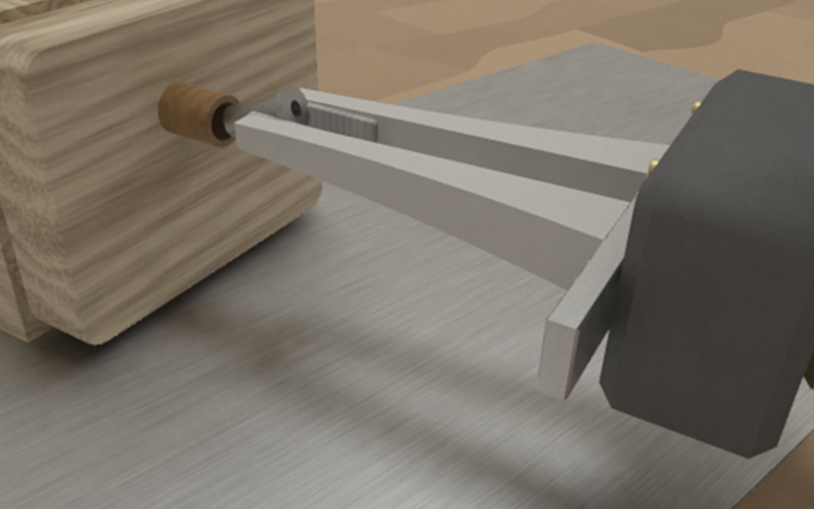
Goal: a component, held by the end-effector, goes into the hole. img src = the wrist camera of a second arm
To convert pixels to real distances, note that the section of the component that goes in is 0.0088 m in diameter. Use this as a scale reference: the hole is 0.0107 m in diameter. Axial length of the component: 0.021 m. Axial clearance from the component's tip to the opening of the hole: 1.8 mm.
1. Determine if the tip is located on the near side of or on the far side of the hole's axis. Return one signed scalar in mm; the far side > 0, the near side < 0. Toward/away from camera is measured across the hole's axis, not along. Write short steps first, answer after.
Tip at (234, 121), hole at (225, 121)
Gap along the axis ≈ 1.8 mm
Pushed straight in, it lands at (229, 120)
Its miss has a component of 4.4 px to the far side
Scale that way ≈ 2.46 px/mm
Offset = 4.4 / 2.46 = 1.8 mm
Answer: +1.8
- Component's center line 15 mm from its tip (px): (278, 112)
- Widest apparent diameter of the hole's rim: 39 px
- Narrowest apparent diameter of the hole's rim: 26 px
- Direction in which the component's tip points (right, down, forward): [-0.87, 0.08, 0.48]
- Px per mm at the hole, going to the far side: 2.5
